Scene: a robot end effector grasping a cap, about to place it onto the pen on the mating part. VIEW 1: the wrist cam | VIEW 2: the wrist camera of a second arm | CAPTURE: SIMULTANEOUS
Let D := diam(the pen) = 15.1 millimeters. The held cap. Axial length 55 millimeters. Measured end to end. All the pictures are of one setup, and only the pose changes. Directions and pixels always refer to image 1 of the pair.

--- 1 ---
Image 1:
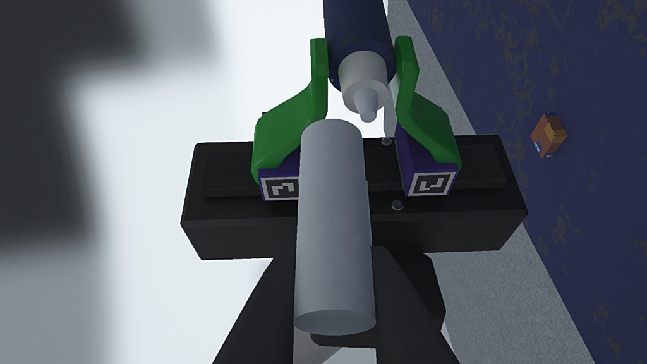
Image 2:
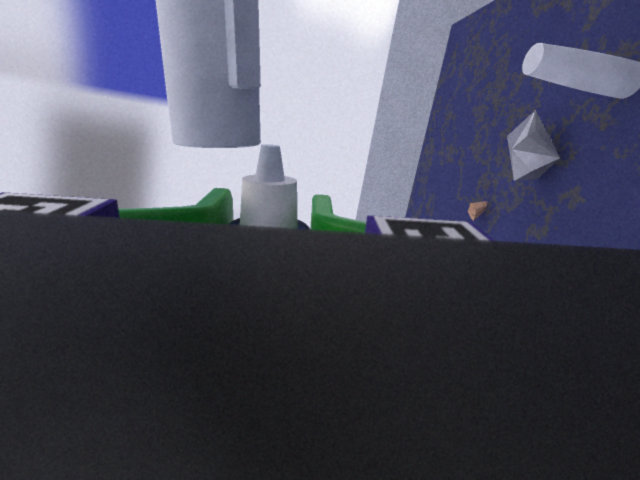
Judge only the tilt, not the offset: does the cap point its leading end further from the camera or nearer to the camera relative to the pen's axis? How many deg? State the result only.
0 degrees
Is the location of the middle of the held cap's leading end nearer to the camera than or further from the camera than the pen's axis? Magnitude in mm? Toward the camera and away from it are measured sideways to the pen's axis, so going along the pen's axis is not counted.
7 mm further
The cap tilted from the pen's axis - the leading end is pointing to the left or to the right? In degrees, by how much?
2 degrees right
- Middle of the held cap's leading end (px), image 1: (331, 139)
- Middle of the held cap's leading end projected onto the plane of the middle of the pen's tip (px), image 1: (331, 138)

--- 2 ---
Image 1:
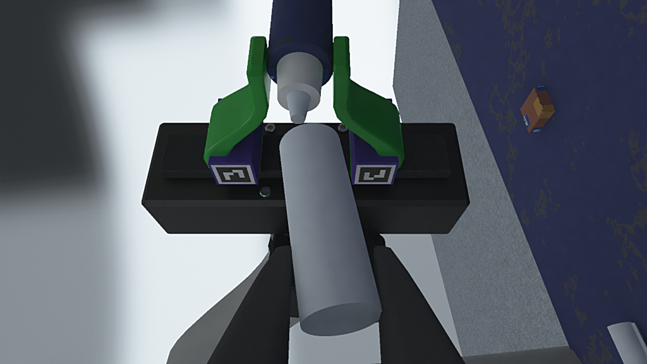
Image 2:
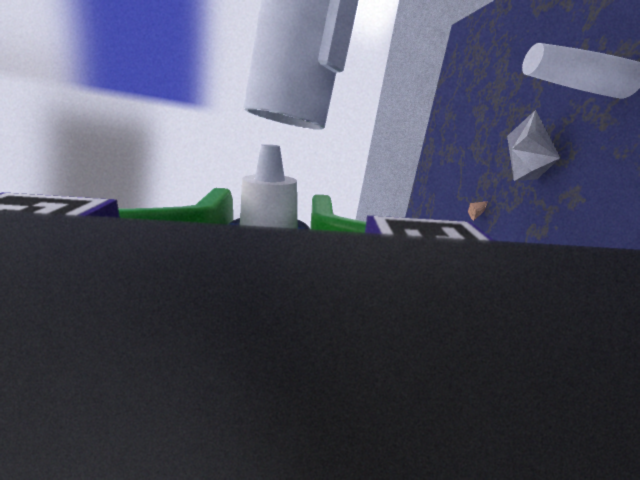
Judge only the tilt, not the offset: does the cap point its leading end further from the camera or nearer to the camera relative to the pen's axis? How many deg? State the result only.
9 degrees further
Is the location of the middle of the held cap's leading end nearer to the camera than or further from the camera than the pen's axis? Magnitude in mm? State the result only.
4 mm further
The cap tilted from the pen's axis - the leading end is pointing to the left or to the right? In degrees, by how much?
8 degrees left
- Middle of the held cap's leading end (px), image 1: (309, 145)
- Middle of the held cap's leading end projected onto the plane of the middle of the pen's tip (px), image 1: (310, 128)

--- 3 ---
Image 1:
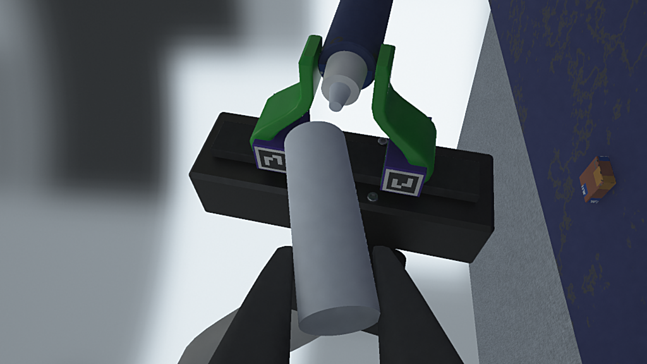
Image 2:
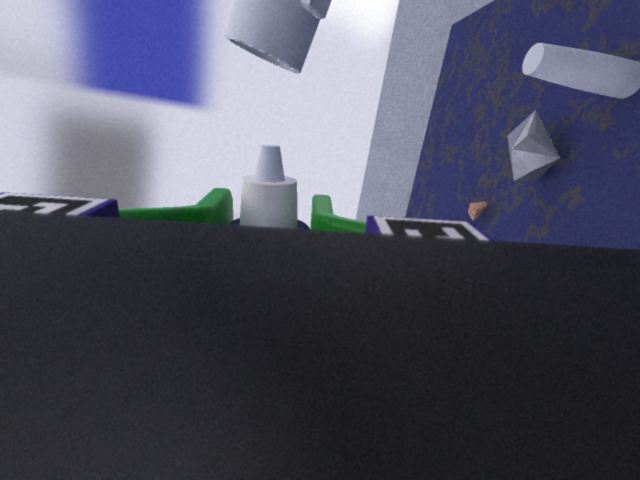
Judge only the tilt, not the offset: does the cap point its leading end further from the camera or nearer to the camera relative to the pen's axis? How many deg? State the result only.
5 degrees further
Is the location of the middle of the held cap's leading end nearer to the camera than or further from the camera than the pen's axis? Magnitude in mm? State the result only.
2 mm nearer
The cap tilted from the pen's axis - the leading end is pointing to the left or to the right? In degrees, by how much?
19 degrees left
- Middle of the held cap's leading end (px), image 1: (314, 142)
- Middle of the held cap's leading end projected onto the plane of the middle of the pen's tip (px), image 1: (328, 99)

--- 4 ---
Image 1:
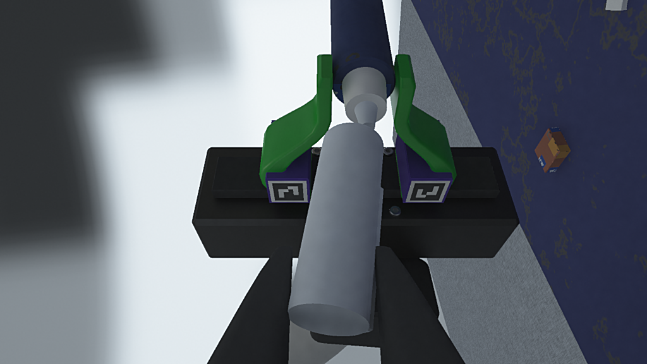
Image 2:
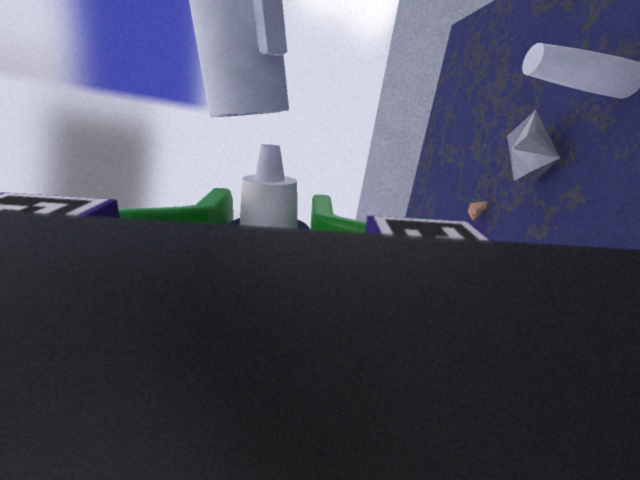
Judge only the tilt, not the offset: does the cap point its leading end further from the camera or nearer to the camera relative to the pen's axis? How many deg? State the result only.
2 degrees further
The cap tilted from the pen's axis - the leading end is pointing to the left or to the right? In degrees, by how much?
8 degrees right
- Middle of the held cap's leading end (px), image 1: (353, 144)
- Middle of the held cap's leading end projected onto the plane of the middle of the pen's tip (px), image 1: (352, 128)

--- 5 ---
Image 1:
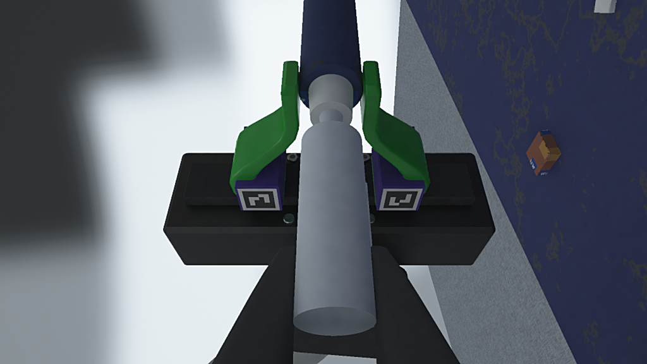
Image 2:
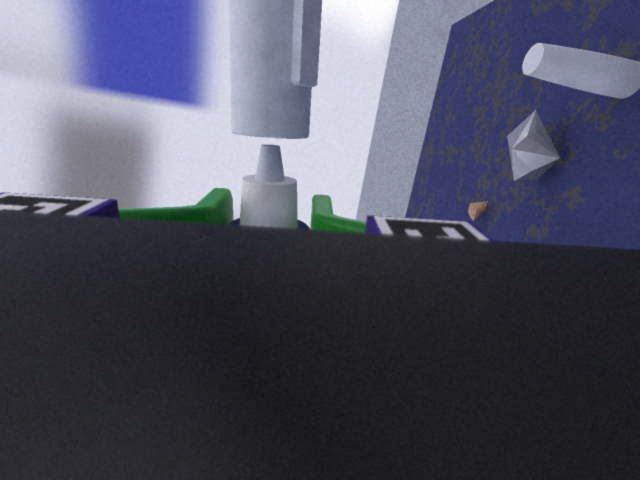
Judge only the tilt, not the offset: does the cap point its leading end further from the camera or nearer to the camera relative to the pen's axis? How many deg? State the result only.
0 degrees
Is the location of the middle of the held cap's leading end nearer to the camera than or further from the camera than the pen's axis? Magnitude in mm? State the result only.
0 mm
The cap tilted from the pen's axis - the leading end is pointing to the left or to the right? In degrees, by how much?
0 degrees
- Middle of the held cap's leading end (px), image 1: (331, 142)
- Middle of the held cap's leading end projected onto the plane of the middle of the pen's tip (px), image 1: (331, 136)
